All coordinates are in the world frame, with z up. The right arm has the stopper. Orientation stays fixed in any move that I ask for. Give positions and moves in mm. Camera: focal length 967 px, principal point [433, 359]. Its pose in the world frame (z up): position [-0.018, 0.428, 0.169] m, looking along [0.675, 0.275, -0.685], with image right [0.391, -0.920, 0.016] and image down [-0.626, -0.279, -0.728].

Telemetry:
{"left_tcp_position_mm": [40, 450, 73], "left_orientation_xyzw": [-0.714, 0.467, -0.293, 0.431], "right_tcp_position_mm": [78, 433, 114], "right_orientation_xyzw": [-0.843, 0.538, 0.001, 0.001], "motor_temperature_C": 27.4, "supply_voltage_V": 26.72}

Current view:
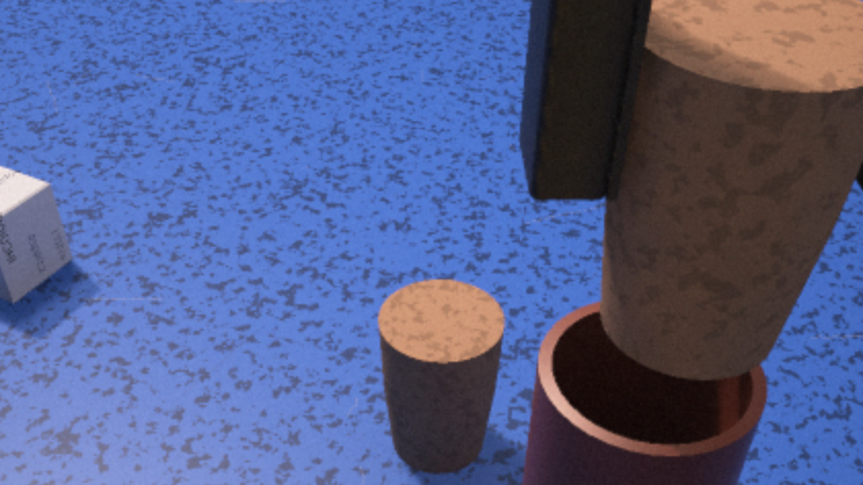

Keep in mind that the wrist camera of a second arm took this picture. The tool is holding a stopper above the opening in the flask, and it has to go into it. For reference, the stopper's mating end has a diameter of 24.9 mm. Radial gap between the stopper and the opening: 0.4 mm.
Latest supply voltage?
26.72 V
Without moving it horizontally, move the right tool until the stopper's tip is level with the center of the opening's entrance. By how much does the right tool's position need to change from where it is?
[0, 0, -9]
